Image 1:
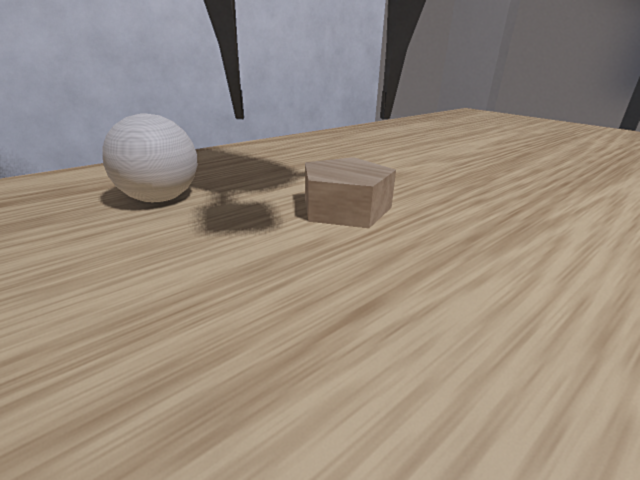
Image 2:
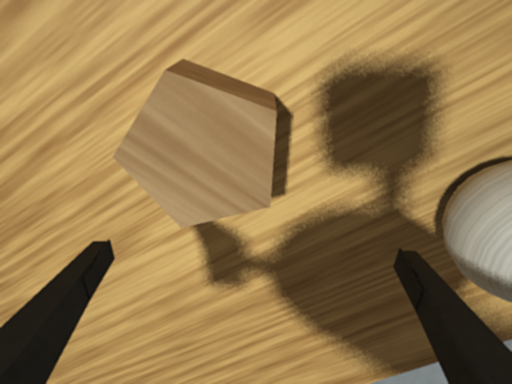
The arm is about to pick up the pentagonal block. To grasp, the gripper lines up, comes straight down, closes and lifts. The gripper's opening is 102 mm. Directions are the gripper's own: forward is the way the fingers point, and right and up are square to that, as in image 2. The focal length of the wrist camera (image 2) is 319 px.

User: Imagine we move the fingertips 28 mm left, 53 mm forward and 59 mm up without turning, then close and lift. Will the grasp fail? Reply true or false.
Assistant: true
